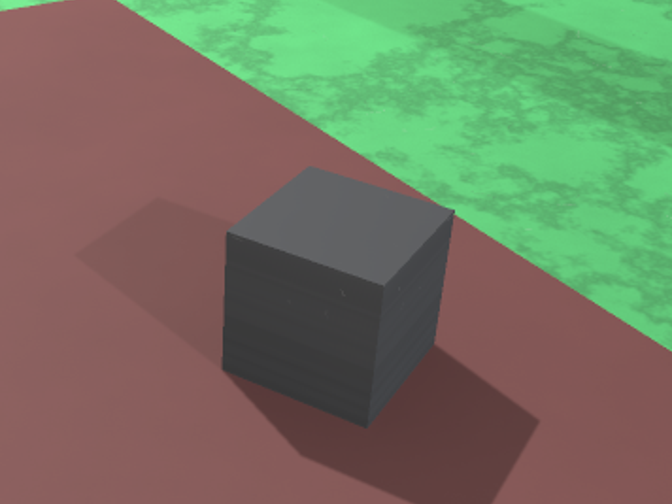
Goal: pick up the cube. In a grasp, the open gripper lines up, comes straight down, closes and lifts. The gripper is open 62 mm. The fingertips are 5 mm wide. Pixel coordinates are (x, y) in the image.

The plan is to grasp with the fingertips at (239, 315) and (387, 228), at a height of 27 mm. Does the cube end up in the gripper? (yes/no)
yes
